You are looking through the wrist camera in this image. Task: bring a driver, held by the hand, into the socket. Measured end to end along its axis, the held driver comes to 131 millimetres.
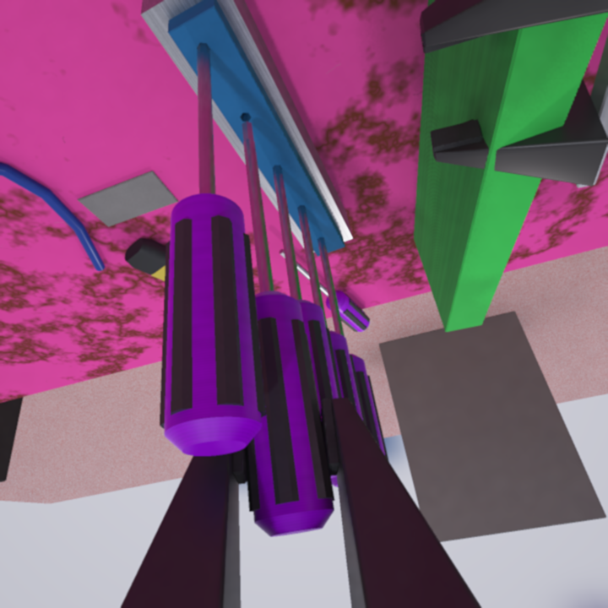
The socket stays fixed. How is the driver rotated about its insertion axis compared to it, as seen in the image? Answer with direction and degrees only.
clockwise 23 degrees
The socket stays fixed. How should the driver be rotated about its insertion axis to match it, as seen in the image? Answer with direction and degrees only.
counterclockwise 23 degrees
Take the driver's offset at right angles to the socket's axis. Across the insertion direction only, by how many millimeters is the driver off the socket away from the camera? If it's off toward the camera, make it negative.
-3 mm
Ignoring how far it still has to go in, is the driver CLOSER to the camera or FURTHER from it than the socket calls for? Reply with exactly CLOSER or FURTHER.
CLOSER
